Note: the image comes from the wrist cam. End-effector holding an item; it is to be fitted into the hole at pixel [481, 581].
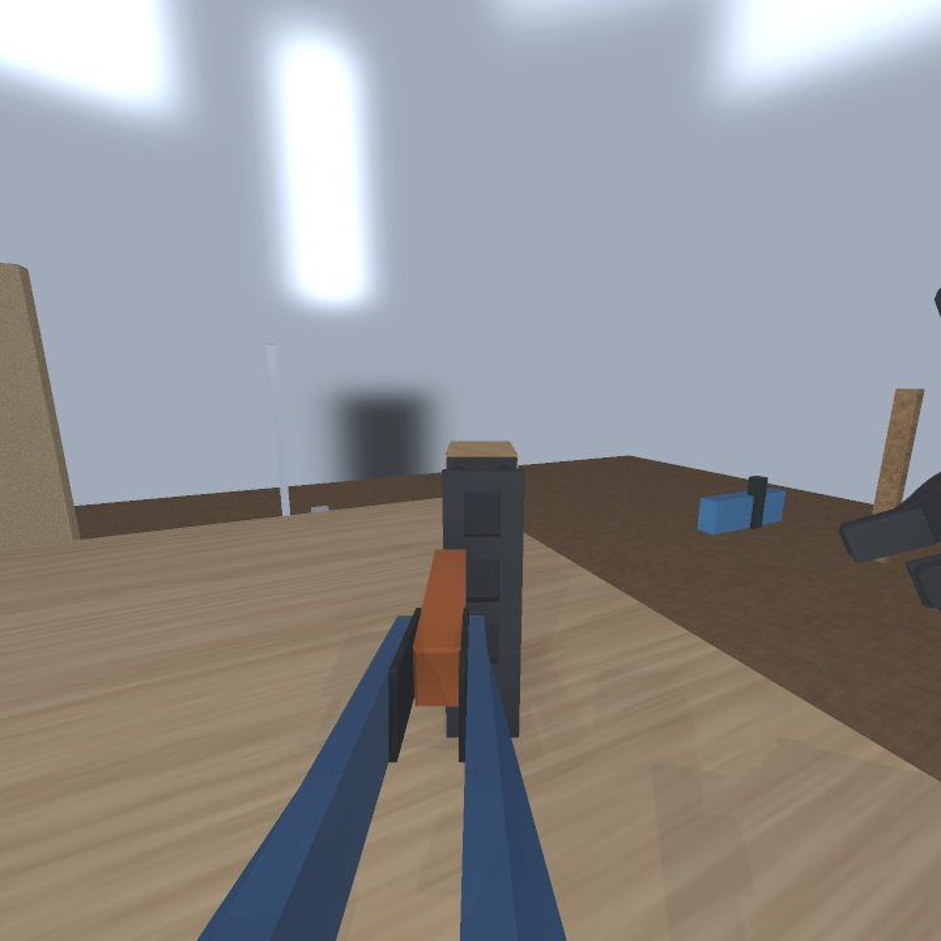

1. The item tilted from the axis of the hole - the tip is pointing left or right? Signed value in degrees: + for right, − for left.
0
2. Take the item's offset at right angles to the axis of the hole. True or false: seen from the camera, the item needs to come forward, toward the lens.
False
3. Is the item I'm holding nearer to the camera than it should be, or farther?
It's nearer than it should be.
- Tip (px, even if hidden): [450, 568]
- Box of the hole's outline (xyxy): [464, 559, 499, 602]
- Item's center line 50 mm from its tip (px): [442, 640]
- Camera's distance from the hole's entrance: 18.2 cm
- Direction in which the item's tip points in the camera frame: [0.01, -0.20, 0.98]
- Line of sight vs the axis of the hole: 26°
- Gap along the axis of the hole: 0.2 mm
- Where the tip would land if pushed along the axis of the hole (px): [450, 568]
